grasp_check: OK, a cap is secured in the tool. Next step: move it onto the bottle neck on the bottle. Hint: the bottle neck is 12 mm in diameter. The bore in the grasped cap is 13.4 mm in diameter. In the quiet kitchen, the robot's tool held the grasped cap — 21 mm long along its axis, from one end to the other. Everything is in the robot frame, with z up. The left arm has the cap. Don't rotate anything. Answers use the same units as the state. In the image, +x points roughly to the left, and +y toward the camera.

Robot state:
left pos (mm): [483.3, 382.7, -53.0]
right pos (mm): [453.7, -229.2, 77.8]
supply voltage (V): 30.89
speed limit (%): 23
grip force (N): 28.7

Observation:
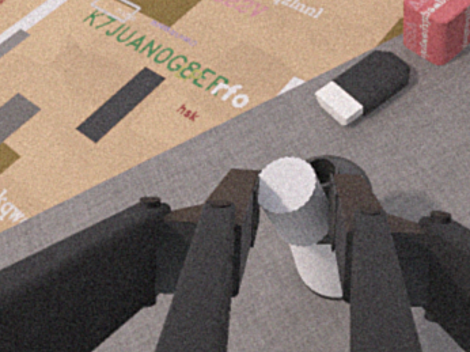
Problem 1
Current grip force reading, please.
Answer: 28.7 N
